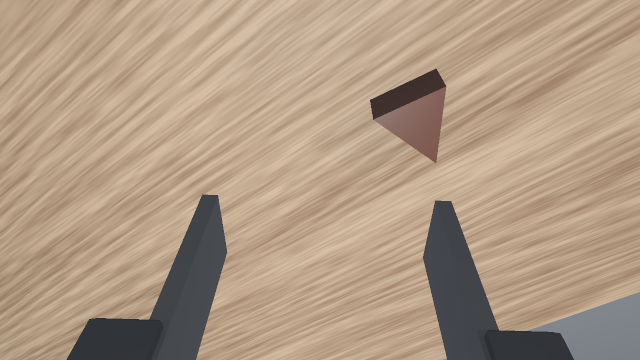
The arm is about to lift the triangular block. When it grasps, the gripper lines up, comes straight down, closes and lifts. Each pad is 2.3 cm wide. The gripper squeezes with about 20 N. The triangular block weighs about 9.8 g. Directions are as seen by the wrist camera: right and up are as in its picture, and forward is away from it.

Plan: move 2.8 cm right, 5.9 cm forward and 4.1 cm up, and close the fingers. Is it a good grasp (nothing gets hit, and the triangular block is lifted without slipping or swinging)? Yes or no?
Yes

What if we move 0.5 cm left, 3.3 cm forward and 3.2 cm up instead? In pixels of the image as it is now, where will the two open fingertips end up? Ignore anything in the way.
(229, 131) and (391, 134)

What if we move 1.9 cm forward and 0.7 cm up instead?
(236, 197) and (414, 202)

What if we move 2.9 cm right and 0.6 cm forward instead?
(317, 220) and (512, 225)

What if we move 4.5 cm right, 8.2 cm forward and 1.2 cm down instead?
(349, 230) and (474, 233)

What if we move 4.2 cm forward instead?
(247, 212) and (401, 216)

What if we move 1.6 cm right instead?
(276, 222) and (481, 227)

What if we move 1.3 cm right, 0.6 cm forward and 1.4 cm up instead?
(267, 177) and (462, 182)
